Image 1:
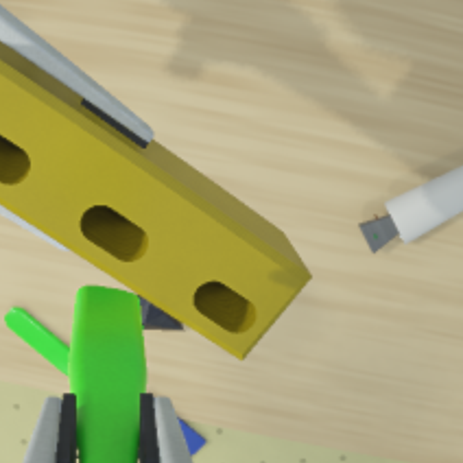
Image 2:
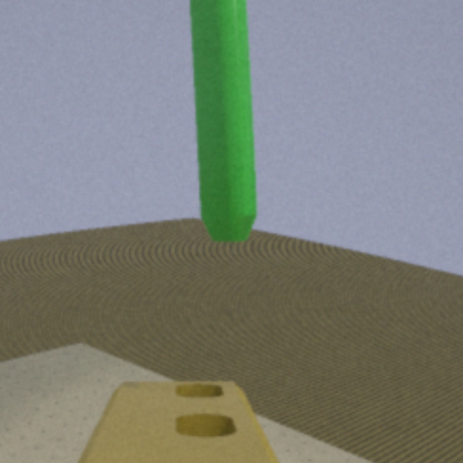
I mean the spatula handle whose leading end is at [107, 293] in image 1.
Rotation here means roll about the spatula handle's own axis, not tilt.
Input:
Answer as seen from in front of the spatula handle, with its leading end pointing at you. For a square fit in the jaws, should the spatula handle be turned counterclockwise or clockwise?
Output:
clockwise

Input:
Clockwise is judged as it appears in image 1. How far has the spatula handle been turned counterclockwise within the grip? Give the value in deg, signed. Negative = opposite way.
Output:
-9.6

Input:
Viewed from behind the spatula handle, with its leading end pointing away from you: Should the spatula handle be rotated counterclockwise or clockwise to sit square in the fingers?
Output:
counterclockwise
